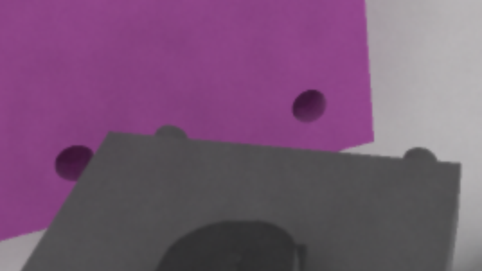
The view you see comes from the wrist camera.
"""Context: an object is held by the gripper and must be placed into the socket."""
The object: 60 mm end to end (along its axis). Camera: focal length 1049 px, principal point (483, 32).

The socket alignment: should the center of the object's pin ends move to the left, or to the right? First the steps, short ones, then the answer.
Leading end at (296, 147), socket at (198, 133)
Gap along the axis ≈ 18.8 mm
Pushed straight in, it lands at (260, 101)
Its miss has a component of 66.1 px to the right
Scale that way ≈ 5.77 px/mm
Offset = 66.1 / 5.77 = 11.5 mm
Answer: left
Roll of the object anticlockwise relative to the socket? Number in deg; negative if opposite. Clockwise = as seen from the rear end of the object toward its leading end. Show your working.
Across its leading end, its midline runs from (156, 135) to (437, 160)
Matched to the socket, that would run from (157, 139) to (437, 155)
So it's rolled about 2° clockwise
Answer: -2
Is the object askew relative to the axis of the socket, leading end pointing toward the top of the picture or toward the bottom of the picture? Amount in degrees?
up, 8 degrees
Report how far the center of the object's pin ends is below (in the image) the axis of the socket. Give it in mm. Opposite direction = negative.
-3.4
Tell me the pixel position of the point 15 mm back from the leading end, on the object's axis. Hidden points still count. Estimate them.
(273, 208)
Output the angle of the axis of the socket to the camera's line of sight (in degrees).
30 degrees
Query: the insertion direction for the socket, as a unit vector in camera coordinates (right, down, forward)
[-0.48, -0.35, 0.81]
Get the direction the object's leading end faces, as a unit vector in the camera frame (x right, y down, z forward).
[0.07, -0.52, 0.85]
